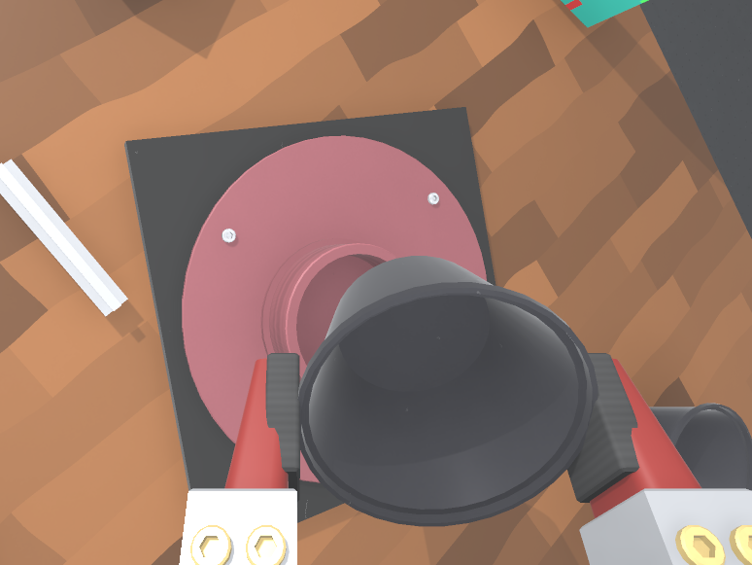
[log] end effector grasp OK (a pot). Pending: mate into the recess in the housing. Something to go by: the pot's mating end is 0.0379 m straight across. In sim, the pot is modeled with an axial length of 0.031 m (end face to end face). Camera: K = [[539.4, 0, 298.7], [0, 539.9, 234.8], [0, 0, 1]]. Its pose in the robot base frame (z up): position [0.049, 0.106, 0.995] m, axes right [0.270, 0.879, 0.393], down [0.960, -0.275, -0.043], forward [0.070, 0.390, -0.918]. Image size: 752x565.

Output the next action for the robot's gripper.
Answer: Tilt the pot's back end 30° toward the top of the picture and 17° to the far side, pivoting on its leading end. Move the pot 0.16 cm toward the bottom of the picture and 0.33 cm to the far side. Then guide it straight in.
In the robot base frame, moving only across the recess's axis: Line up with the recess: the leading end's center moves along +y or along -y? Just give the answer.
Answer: +y
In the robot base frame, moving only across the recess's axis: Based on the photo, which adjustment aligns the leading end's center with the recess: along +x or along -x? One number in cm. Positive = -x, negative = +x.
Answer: -0.30
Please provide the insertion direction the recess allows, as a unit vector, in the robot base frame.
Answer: [0.00, 0.00, -1.00]
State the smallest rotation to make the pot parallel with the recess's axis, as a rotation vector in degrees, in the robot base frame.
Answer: [-28, -19, 0]
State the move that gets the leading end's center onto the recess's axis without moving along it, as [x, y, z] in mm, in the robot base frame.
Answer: [3.0, 2.1, 0.0]
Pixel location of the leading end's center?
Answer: (412, 327)
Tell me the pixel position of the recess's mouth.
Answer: (360, 323)
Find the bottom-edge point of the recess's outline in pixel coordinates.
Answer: (347, 393)
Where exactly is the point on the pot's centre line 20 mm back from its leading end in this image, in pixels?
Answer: (431, 381)
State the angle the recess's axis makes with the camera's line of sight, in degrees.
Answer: 30
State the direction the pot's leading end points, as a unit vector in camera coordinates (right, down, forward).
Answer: [0.00, -0.39, 0.92]
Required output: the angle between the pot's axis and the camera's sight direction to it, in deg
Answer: 34
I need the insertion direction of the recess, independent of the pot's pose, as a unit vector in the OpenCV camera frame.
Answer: [-0.39, 0.04, 0.92]
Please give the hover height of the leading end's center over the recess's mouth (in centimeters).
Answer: 2.99
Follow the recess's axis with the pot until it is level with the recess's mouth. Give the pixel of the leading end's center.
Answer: (351, 316)
